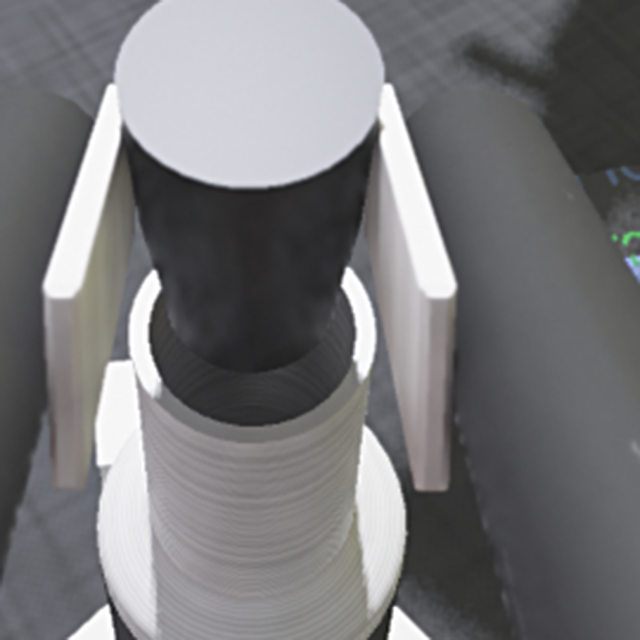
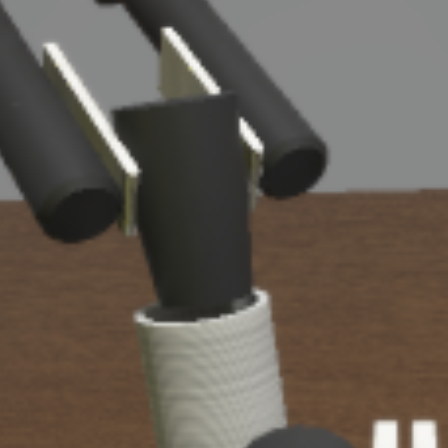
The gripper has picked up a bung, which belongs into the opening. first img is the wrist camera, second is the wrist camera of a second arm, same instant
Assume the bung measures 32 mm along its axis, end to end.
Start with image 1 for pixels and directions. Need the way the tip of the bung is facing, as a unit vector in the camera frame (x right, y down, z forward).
[0.00, 0.68, 0.73]
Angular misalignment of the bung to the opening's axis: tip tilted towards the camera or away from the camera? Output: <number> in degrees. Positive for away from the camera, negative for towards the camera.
3
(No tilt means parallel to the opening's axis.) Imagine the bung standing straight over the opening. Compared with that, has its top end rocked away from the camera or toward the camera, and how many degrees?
Toward the camera, 3 degrees.
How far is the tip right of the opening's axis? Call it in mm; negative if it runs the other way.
-0.1
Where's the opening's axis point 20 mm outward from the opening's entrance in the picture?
[252, 197]
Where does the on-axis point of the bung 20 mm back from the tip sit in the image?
[250, 168]
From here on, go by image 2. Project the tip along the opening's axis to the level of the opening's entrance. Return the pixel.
[208, 308]
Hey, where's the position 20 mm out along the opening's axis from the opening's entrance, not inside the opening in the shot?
[183, 188]
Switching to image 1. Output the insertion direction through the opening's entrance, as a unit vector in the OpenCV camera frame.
[0.00, 0.71, 0.70]
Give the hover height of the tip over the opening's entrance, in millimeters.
1.9
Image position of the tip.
[250, 294]
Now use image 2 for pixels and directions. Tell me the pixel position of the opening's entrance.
[202, 306]
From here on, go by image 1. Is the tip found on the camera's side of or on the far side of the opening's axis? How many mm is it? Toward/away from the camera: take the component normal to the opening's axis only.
2.4 mm to the far side
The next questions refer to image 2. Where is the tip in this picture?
[206, 297]
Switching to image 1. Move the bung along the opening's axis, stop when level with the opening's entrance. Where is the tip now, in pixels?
[250, 305]
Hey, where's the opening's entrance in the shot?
[252, 328]
